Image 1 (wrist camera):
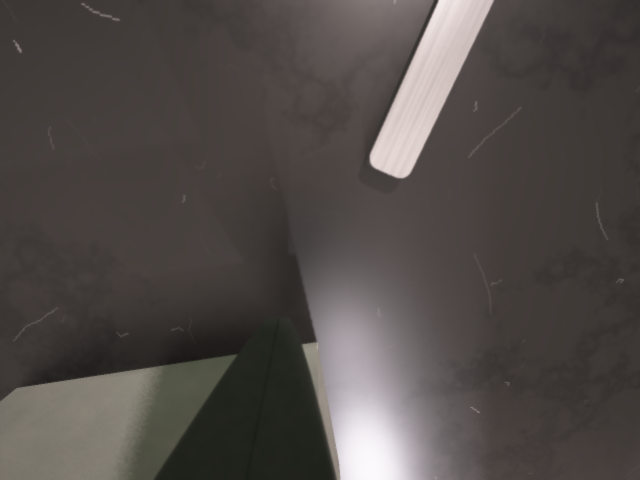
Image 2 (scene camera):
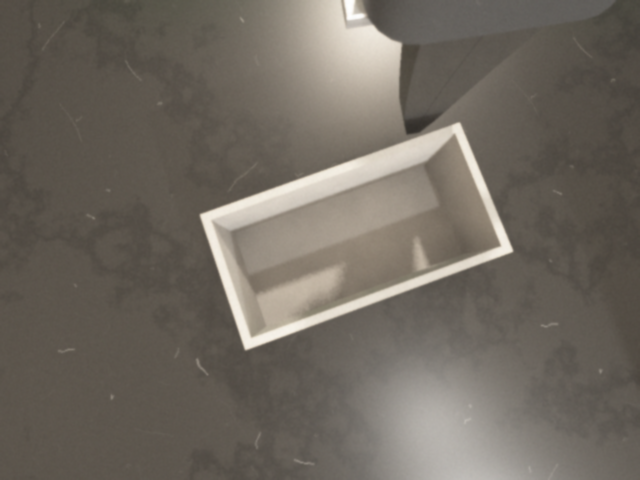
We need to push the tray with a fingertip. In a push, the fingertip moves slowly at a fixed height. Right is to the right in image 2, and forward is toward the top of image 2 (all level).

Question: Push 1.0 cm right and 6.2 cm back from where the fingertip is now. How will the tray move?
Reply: It slides, and turns clockwise by about 30° (seen from above).
